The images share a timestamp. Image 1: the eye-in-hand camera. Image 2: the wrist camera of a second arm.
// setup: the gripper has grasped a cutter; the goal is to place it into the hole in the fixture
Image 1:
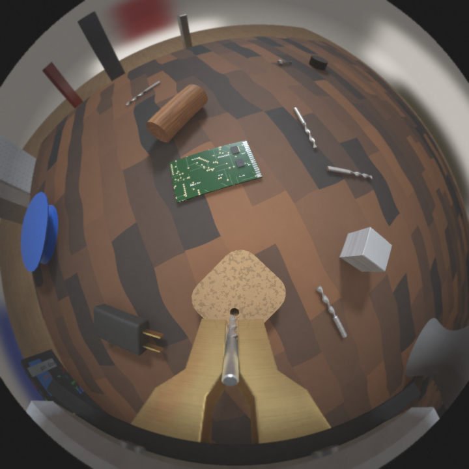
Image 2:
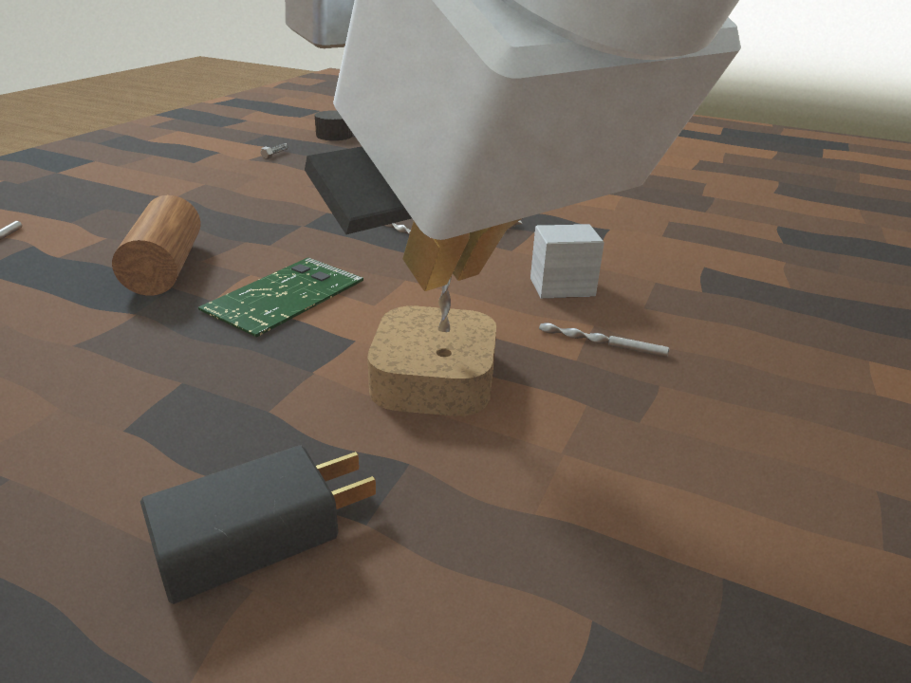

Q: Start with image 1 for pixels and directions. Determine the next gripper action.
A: It's lined up and straight, so guide it straight in.
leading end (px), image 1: (233, 317)
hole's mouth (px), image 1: (234, 312)
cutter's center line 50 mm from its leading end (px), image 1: (230, 368)
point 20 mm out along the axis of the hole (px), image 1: (234, 323)
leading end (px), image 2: (444, 330)
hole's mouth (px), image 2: (444, 352)
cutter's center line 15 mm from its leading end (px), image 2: (444, 295)
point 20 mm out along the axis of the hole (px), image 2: (445, 306)
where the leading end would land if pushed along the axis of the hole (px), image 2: (443, 353)
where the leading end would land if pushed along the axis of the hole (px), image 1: (233, 312)
